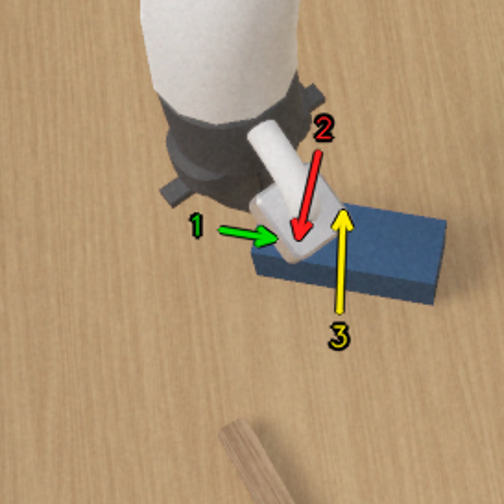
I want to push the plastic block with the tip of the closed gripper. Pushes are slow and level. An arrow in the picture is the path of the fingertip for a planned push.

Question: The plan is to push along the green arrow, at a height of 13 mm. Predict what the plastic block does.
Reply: It slides along with almost no turn.
